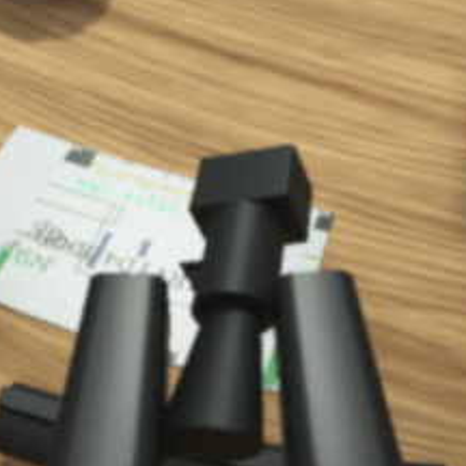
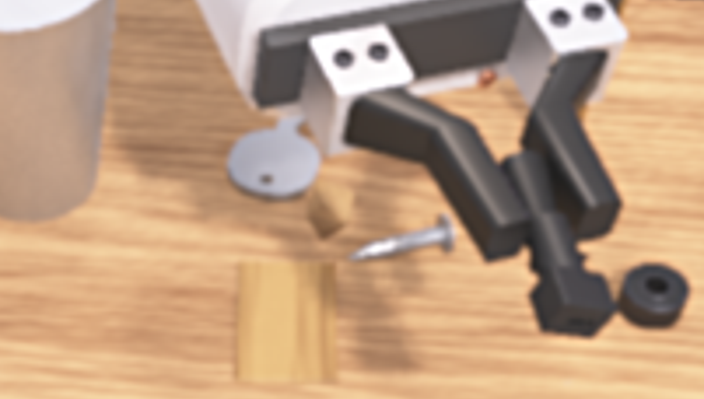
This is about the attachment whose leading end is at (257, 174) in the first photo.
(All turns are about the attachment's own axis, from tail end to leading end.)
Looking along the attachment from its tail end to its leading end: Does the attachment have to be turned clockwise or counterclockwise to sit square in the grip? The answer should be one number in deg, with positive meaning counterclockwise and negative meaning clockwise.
-19
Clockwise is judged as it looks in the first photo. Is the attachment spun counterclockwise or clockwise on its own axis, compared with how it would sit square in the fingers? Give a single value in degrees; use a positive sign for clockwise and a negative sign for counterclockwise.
-19
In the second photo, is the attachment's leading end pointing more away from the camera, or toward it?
Toward
